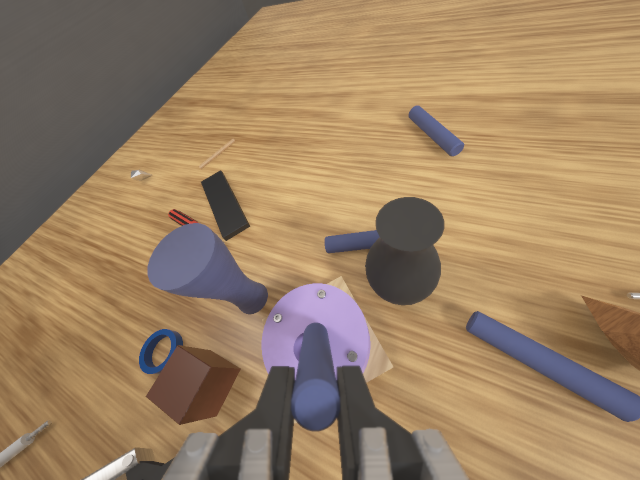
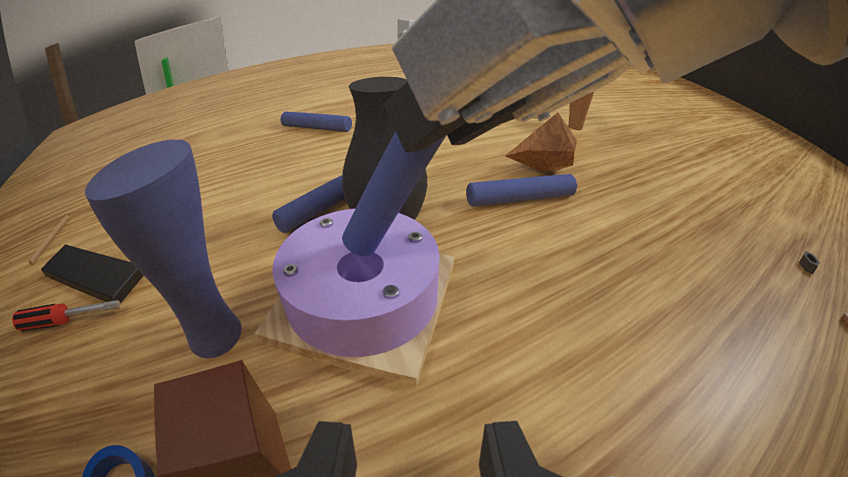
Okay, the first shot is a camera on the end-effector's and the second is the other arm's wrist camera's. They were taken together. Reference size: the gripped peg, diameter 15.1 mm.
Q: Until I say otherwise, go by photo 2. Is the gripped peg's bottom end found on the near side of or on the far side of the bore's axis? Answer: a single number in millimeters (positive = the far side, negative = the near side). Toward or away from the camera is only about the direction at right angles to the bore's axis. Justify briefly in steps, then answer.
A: Photo 2: tip at (358, 243), bore at (360, 265)
Photo 1: tip at (315, 334), bore at (308, 347)
Let g be the gap along the axis, d the offset away from photo 2's camera, and s the offset to the right in photo 2
s ≈ 0.4 mm
In photo 2 it looks 9.0 mm out along the axis: 0.75 g + 0.66 d = 9.0
In photo 1 it looks -8.6 mm across the axis (down is positive): -0.95 d + 0.3 s = -8.6
Solving: g = 3.9 mm, d = 9.2 mm
=> 9.2
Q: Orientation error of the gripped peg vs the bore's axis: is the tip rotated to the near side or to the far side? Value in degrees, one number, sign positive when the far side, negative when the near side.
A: 12
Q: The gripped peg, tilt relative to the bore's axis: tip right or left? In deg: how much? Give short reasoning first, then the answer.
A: Tip at (358, 243)
30 mm back along its center line: (387, 191)
If it were straight, that would be at (350, 180)
The difference has a component of 34.7 px right
At about 2.73 px/mm, that's 34.7 / 2.73 = 12.7 mm
Its back end leans asin(12.7 / 30) = 25° that way, so its tip points left
=> left, 25 degrees
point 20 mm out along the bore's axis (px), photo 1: (298, 343)
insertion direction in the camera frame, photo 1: [0.23, 0.49, 0.84]
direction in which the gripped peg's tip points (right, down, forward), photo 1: [-0.02, 0.11, 0.99]
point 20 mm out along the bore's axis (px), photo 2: (354, 225)
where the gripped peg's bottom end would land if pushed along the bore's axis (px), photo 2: (359, 251)
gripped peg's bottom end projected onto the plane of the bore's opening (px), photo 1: (317, 335)
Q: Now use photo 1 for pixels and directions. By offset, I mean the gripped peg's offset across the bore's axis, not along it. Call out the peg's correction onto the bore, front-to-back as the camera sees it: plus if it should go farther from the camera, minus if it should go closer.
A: +2.3 mm
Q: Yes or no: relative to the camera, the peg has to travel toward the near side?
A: No
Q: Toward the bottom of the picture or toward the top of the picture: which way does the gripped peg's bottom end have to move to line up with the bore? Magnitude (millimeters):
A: down, 8.9 mm
